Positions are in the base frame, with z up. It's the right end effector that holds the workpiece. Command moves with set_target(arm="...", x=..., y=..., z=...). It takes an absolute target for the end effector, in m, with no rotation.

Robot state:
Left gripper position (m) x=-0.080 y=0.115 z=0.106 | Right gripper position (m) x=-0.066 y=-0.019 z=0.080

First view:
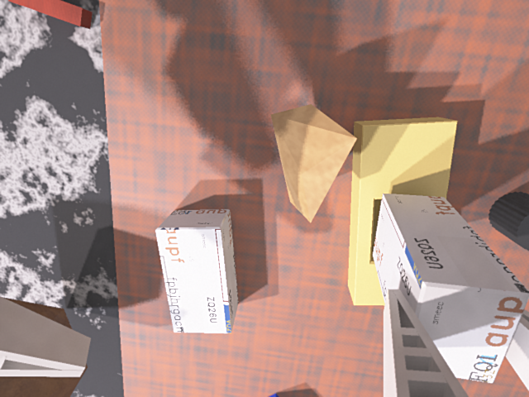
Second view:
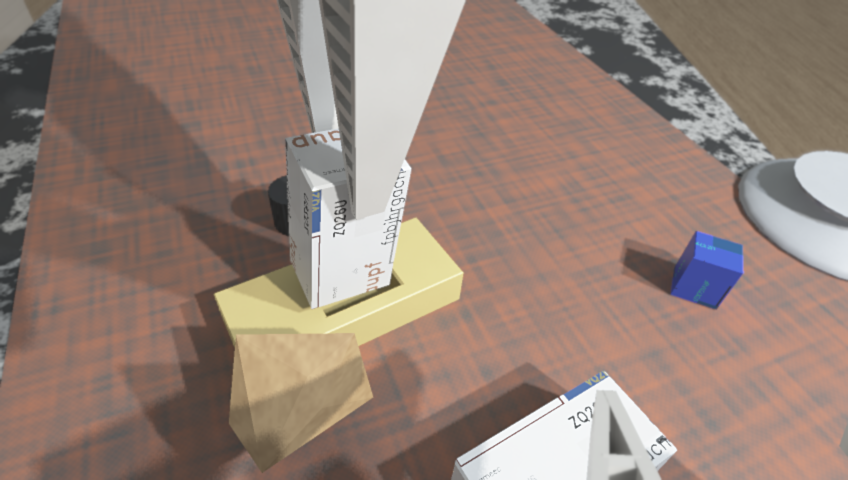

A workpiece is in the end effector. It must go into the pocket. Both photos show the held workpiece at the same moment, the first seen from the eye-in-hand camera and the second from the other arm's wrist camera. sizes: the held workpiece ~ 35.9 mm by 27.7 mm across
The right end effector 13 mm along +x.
set_target(arm="right", x=-0.053, y=-0.019, z=0.080)
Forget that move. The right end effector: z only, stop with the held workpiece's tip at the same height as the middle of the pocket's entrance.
set_target(arm="right", x=-0.066, y=-0.019, z=0.075)
